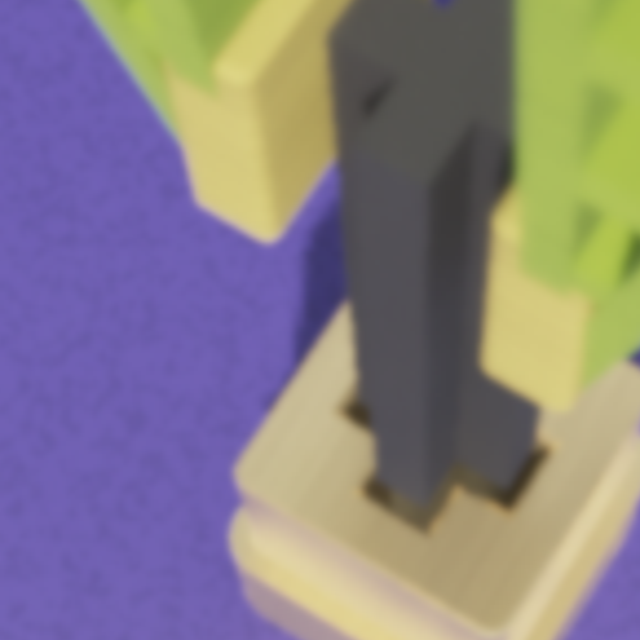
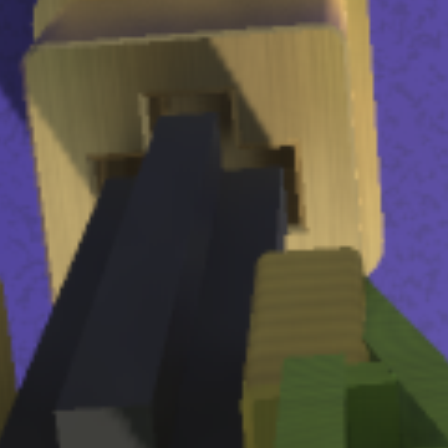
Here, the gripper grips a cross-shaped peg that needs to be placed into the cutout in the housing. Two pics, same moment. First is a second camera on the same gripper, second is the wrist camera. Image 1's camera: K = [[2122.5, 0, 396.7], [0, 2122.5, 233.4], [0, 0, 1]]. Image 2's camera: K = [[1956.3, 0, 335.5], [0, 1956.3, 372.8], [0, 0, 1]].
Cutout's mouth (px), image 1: (445, 427)
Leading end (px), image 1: (446, 421)
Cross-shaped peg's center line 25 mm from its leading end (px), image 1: (450, 315)
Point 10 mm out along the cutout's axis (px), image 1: (447, 388)
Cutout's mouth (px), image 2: (197, 194)
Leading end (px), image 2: (196, 200)
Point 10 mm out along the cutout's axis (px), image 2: (189, 227)
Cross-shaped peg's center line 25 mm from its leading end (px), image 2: (174, 296)
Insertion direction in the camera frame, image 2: [0.00, -0.34, 0.94]
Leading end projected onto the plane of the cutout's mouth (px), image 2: (198, 195)
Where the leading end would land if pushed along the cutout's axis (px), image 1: (446, 427)

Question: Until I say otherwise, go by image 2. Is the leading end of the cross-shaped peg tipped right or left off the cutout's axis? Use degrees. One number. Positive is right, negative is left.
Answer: 0

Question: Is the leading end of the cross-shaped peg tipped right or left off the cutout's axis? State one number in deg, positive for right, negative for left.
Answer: 0

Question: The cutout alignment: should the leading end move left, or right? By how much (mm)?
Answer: 0.1 mm left

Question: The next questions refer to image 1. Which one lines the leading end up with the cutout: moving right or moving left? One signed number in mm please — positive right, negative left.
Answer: 0.0
